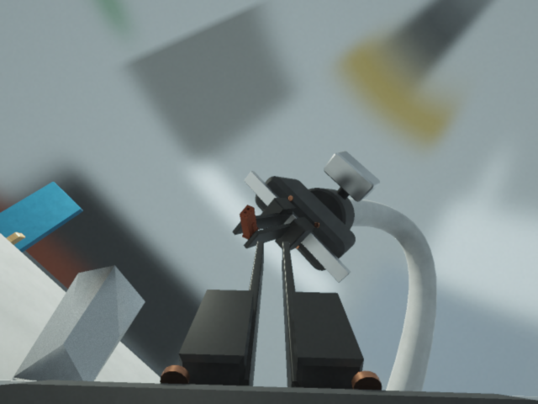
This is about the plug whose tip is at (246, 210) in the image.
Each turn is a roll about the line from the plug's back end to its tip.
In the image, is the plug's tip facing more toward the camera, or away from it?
Toward

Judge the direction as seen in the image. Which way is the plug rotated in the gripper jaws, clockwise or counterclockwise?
Counterclockwise
